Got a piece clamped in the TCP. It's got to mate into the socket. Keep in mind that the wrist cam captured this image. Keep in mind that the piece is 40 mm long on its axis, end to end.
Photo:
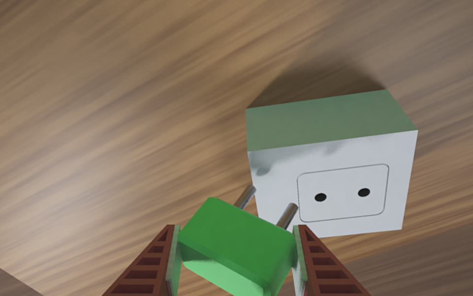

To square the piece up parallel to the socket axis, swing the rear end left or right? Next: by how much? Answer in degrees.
32 deg right
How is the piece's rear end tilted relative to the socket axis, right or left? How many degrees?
32 deg left
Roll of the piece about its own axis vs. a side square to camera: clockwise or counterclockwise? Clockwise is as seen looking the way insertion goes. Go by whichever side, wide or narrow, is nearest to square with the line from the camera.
counterclockwise
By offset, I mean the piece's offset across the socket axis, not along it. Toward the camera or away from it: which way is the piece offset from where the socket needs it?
Toward
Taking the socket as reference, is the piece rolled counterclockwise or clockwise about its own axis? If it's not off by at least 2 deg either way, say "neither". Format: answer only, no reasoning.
clockwise
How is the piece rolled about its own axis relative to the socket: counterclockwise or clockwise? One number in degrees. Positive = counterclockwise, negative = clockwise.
-9
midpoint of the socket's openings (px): (342, 195)
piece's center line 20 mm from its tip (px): (248, 232)
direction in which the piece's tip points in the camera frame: [0.52, -0.60, 0.61]
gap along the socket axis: 9 mm
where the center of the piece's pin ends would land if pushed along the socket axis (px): (271, 181)
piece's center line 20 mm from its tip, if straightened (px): (277, 234)
